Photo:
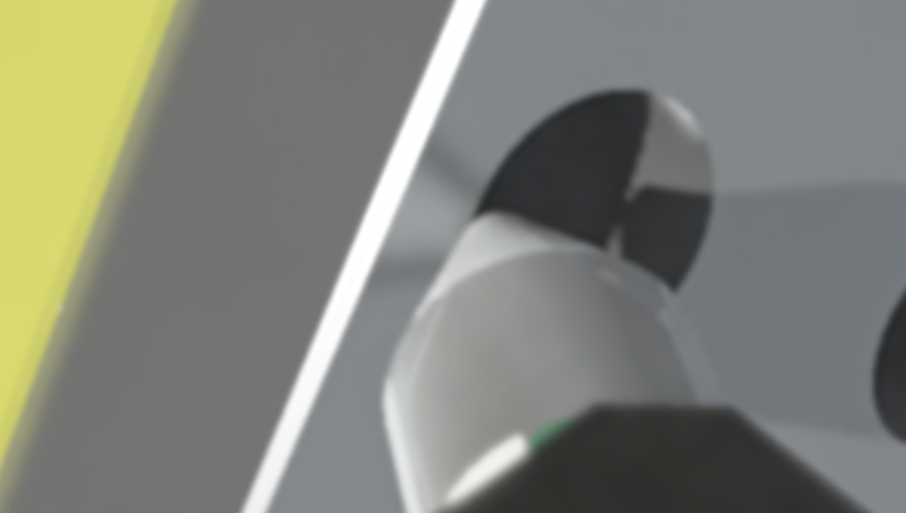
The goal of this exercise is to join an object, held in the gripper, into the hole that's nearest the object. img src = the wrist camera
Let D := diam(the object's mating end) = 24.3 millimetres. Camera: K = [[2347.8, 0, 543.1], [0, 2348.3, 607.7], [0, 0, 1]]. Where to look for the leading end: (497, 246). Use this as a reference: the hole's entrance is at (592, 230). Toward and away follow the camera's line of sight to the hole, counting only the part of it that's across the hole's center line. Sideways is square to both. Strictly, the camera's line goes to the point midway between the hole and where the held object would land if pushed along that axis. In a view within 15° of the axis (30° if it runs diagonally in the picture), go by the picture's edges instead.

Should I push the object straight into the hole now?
Not yet. Swing the object's rear end 16.4° toward the top of the picture and 15.0° to the far side, pivoting on its leading end. Shift the object 0.58 cm toward the top of the picture and 0.87 cm to the far side. Then guide it straight in.
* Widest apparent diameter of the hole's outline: 301 px
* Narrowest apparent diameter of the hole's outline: 218 px
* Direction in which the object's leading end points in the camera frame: [-0.18, -0.62, 0.77]
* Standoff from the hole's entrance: 0.13 cm
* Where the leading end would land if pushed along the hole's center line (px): (489, 239)
